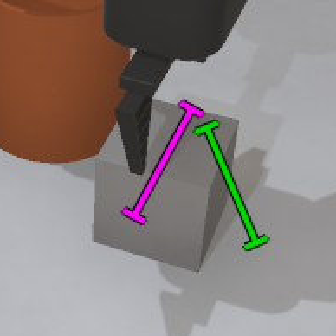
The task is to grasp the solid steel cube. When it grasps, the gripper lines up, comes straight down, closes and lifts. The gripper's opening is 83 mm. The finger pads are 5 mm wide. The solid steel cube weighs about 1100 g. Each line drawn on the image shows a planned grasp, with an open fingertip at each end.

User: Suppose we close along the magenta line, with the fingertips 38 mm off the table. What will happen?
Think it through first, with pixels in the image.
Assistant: Open fingertips: (134, 216) and (191, 108)
Way in: clear.
The fingers overlap it by 13 mm from their tips.
Width at the pads: 51 mm
Once gripped, the pads press on it head-on.
Weight: about 1100 g
Center of mass: (164, 181), 2 mm horizontally from the middle of where it's gripped
The pads can hold that.
Answer: It's held firmly, and lifts cleanly.
